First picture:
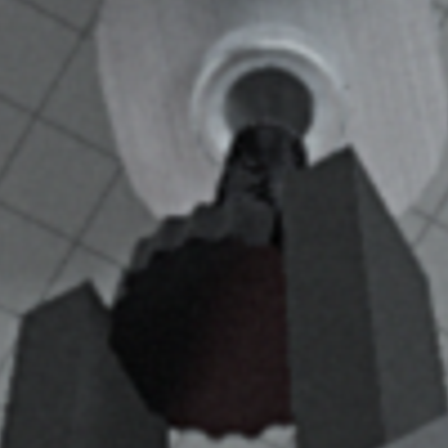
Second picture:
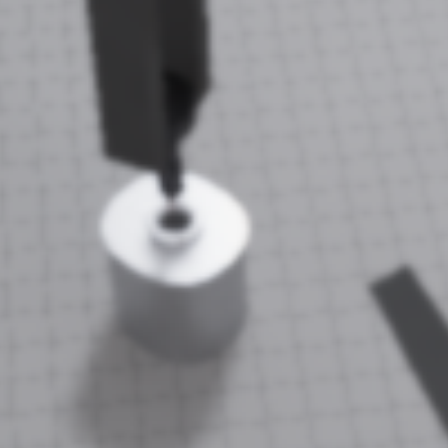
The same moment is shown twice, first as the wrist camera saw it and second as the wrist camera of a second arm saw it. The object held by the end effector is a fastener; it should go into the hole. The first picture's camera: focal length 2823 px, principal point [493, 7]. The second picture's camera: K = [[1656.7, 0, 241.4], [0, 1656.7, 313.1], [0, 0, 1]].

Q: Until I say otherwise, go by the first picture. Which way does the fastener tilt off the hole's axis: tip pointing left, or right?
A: right

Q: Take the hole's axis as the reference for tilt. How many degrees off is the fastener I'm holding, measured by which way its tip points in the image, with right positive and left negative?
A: 5°

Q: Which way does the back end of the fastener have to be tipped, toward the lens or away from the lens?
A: Toward the lens

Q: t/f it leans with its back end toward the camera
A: false

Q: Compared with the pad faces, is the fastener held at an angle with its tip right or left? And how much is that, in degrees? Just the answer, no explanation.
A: right, 7°

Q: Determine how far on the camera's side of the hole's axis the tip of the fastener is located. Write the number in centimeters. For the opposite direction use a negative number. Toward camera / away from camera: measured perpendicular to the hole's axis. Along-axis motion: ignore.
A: 0.0

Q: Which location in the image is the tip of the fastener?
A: [268, 156]

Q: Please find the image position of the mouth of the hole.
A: [269, 114]

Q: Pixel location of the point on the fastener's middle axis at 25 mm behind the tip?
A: [228, 320]

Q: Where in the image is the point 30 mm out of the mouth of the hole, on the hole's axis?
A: [266, 279]

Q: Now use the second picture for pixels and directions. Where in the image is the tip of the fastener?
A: [172, 189]

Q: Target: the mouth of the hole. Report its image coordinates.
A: [174, 217]

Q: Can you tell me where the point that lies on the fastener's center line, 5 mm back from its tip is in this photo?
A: [169, 174]

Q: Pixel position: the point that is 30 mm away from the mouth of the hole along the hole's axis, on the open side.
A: [165, 112]

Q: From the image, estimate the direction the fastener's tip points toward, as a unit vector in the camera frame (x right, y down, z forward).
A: [0.06, 0.51, 0.86]

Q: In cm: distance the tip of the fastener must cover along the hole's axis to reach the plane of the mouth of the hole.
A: 0.8 cm

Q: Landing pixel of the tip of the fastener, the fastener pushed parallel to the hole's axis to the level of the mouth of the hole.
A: [174, 217]

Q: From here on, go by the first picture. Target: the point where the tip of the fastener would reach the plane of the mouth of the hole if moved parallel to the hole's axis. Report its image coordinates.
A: [269, 114]
